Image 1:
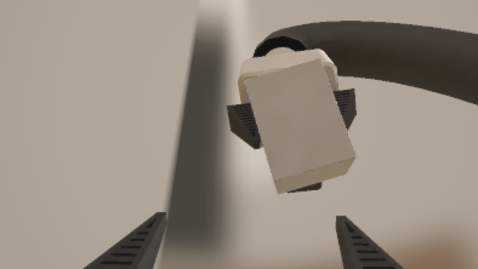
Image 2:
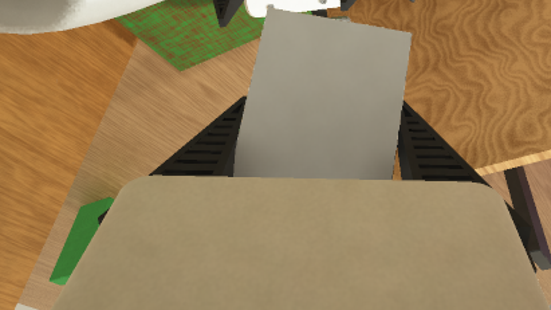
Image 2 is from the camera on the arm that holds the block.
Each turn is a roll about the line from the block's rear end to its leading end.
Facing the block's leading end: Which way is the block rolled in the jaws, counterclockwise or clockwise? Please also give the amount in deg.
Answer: 9° counterclockwise
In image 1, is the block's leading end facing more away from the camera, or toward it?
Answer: Toward
